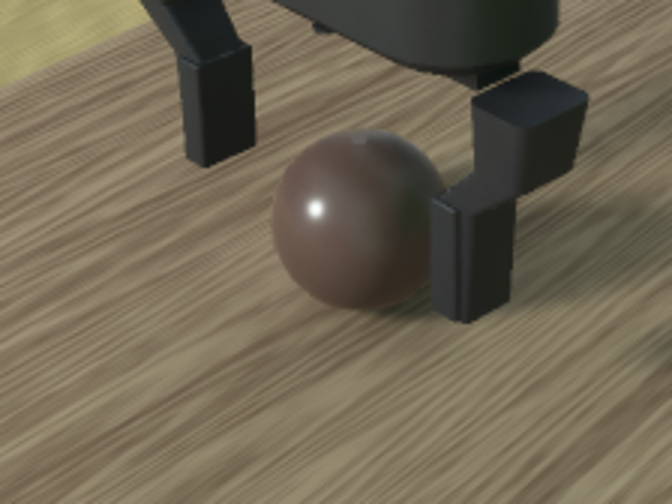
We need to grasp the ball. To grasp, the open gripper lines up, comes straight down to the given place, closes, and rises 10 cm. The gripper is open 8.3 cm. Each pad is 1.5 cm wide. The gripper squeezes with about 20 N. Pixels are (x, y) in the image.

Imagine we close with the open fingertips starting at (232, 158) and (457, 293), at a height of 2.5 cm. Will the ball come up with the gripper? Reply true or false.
true
